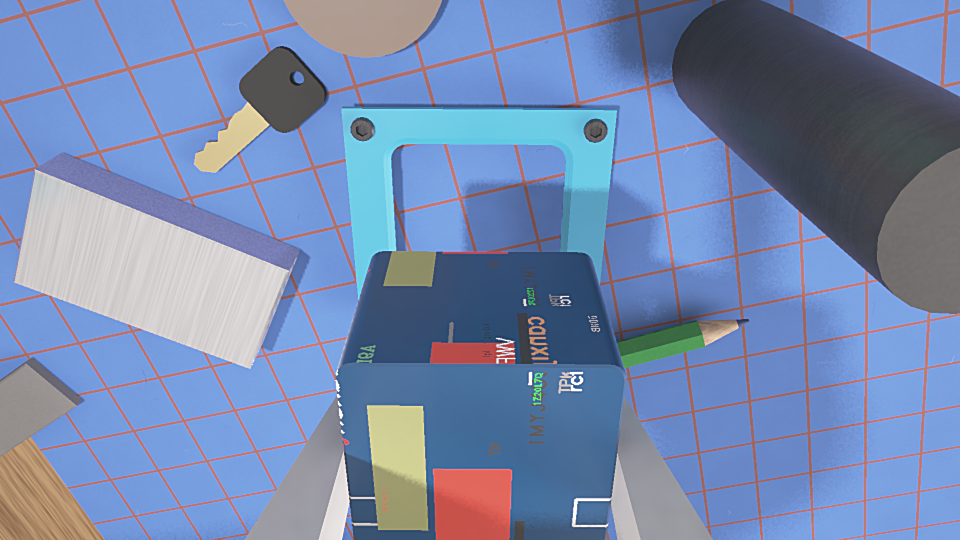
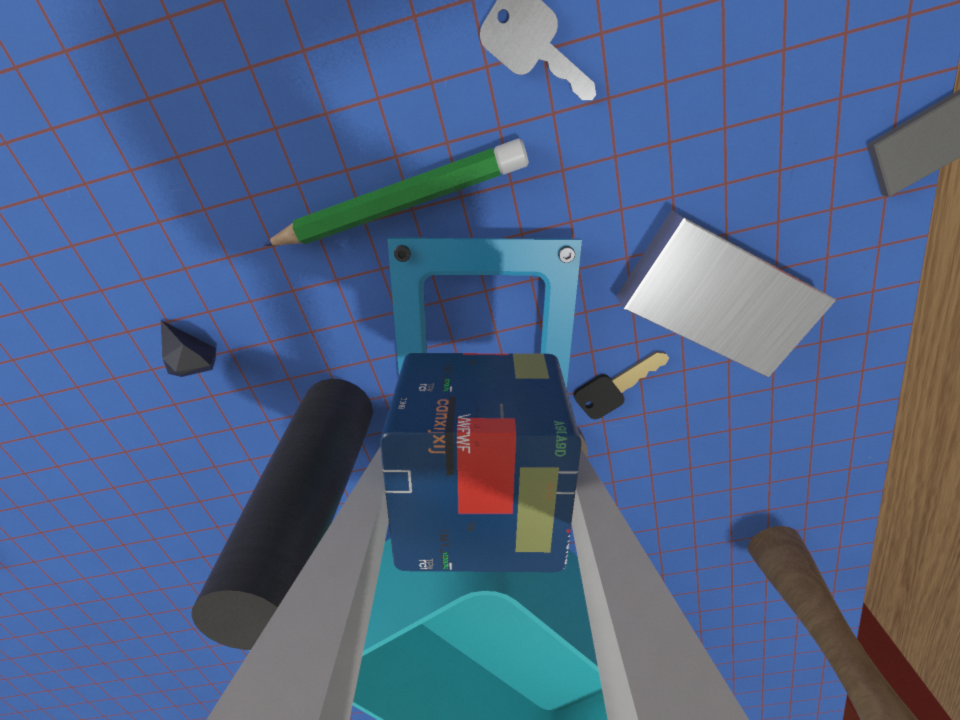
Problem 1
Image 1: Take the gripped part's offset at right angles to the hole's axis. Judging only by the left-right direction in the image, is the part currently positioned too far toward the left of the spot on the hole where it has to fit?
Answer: No
